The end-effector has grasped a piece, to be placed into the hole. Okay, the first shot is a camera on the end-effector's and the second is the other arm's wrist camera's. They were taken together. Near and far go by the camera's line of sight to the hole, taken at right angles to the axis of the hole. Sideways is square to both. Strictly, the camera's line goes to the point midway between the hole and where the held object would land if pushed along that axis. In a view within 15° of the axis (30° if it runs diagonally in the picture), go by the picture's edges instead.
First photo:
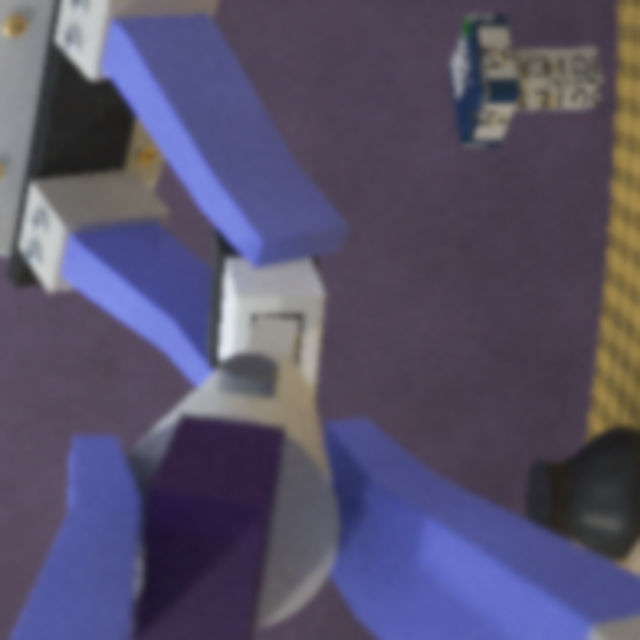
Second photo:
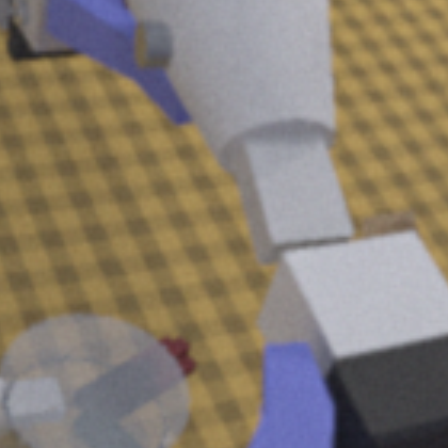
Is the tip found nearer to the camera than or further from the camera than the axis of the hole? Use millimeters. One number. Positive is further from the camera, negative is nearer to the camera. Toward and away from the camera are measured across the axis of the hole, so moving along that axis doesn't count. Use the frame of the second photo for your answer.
-2

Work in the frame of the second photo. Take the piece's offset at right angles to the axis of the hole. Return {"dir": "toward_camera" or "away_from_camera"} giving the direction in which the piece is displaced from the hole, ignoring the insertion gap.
{"dir": "toward_camera"}

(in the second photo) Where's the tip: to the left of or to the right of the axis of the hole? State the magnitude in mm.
2 mm left

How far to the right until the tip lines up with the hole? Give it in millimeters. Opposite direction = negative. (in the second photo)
2

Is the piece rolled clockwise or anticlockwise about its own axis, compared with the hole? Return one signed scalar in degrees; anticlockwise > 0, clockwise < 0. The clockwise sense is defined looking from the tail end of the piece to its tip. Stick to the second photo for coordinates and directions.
-1

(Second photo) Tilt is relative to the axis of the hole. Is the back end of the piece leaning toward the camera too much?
Yes

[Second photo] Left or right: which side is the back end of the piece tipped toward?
Right

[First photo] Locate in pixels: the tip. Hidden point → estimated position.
(275, 350)

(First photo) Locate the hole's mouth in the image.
(274, 352)

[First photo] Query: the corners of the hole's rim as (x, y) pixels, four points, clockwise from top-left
(254, 315), (301, 316), (294, 388), (248, 388)

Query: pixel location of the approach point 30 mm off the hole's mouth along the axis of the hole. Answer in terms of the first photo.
(297, 447)

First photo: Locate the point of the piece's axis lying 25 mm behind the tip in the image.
(248, 439)

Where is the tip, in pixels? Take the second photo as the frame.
(306, 251)

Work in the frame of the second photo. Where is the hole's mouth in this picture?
(334, 275)

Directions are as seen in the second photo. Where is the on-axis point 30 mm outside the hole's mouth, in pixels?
(249, 118)

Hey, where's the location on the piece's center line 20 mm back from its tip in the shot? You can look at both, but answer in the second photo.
(268, 123)

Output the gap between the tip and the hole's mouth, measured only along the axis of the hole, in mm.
4

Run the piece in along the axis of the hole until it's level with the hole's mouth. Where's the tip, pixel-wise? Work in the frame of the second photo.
(319, 275)

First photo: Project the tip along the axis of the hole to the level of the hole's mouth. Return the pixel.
(272, 338)

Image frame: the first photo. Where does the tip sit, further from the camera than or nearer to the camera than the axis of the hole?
nearer

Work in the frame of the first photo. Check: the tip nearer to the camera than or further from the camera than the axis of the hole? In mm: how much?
2 mm nearer
